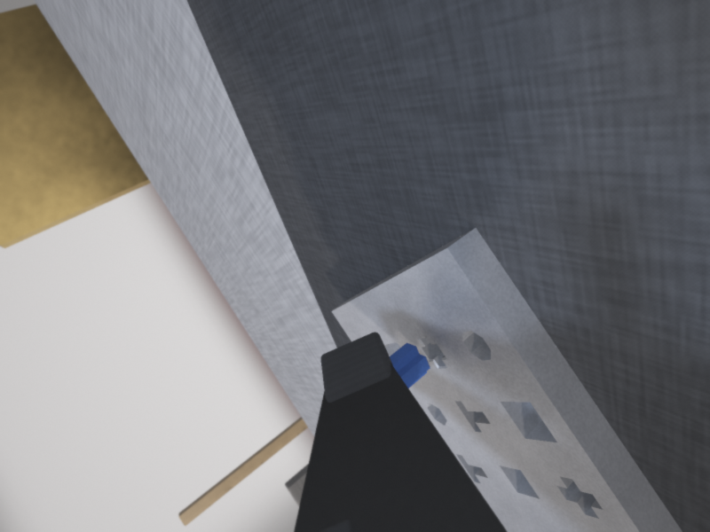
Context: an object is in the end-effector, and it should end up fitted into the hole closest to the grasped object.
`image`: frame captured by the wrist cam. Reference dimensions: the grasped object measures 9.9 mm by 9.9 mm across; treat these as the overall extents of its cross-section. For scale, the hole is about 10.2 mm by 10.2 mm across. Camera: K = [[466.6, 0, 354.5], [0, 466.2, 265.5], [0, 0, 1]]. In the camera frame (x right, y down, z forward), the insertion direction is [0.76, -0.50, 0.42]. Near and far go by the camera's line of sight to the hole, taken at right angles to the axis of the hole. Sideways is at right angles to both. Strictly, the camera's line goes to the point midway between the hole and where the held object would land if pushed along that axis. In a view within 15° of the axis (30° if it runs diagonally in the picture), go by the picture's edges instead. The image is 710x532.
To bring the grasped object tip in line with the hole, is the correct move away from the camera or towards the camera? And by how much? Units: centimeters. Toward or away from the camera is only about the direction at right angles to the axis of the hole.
towards, 0.06 cm
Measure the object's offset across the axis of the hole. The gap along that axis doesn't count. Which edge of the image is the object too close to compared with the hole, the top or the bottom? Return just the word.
top
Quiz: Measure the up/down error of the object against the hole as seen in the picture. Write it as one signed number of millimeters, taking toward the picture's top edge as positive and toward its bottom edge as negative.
+1.8 mm
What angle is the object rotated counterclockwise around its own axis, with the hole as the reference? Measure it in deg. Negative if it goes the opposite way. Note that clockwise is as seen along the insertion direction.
-24
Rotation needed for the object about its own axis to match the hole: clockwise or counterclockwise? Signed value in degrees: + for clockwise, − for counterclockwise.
-24
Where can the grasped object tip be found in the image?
[417, 357]
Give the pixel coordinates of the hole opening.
[432, 353]
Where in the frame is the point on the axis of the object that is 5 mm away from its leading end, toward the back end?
[405, 367]
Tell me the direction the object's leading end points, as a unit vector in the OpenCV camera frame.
[0.76, -0.50, 0.42]
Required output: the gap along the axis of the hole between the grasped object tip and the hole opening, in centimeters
0.44 cm
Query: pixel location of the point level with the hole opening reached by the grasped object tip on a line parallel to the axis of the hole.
[427, 348]
